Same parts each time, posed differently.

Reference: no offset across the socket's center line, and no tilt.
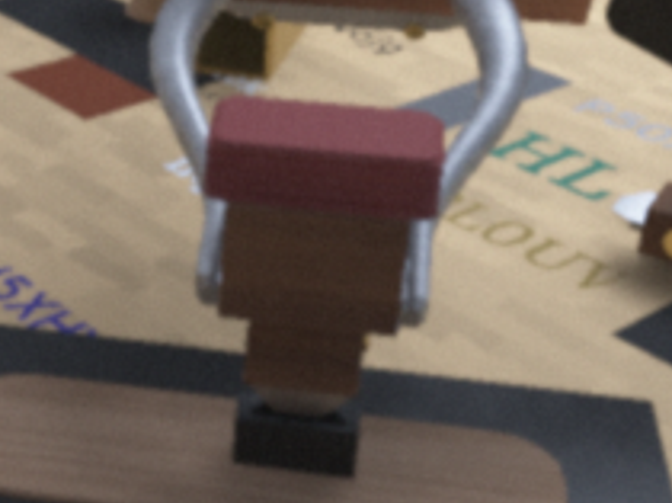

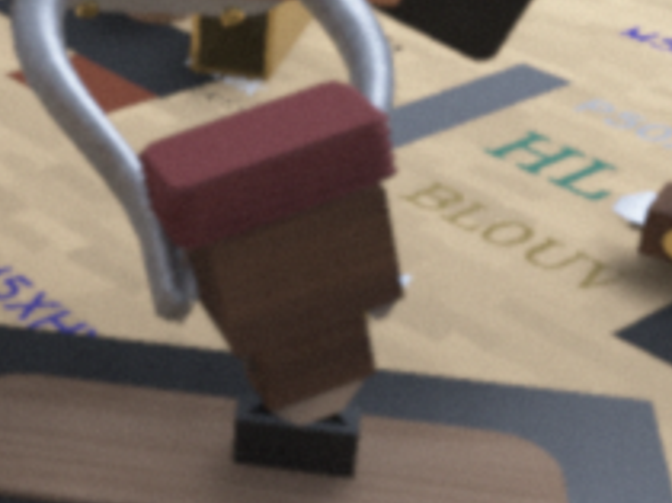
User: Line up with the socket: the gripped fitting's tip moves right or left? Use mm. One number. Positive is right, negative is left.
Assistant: -4.1
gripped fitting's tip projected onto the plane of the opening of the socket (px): (317, 431)
